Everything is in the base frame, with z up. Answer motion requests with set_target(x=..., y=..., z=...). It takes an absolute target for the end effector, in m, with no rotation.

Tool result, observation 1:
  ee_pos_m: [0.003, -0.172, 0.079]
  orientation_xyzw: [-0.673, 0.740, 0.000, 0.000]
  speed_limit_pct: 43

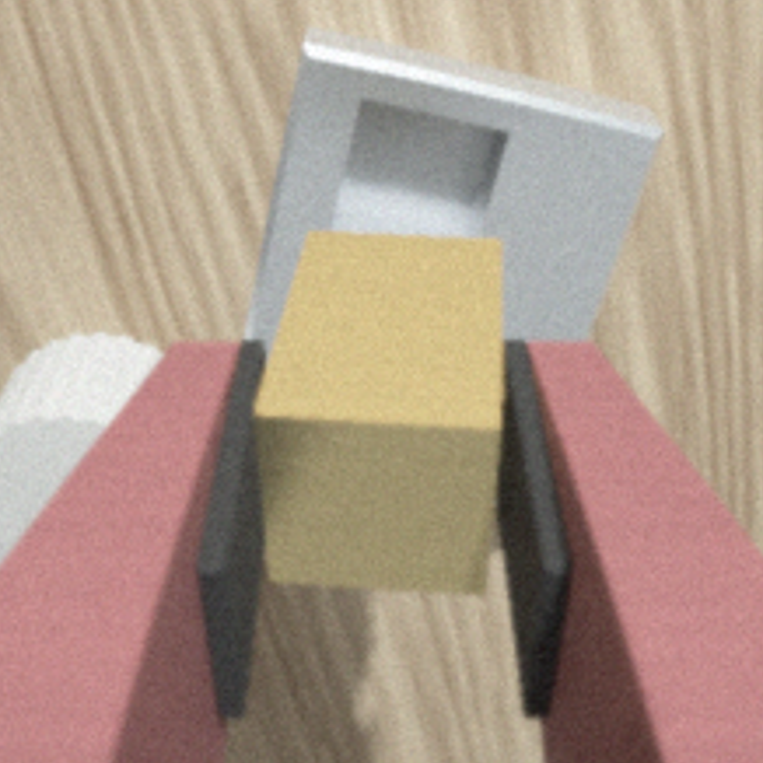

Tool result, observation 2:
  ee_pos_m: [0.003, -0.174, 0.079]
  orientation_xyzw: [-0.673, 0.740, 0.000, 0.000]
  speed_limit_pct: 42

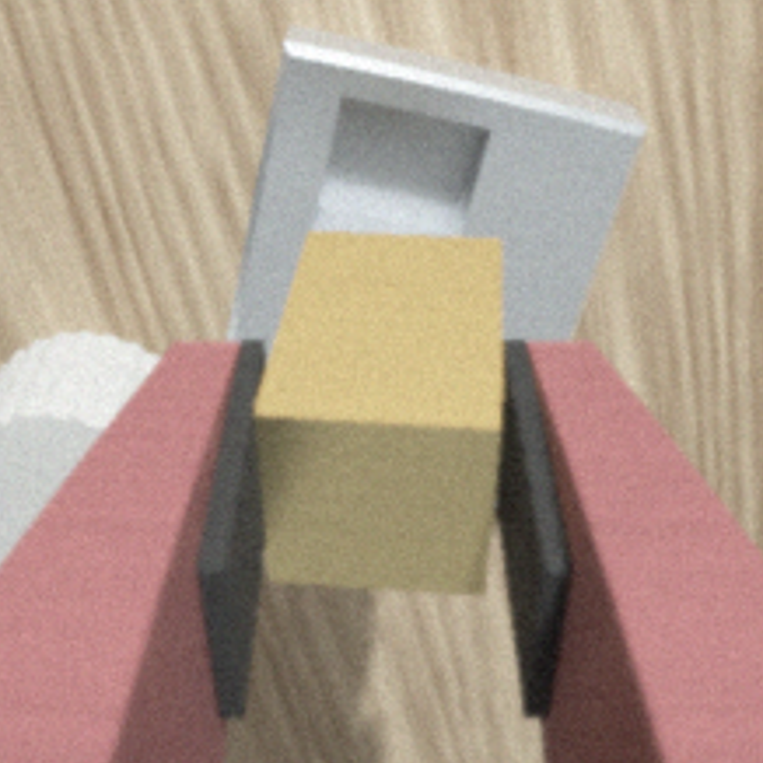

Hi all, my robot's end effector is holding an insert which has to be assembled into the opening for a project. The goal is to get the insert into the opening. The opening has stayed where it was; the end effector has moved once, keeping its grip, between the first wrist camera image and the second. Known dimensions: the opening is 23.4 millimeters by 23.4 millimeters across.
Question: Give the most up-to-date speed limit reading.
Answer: 42%
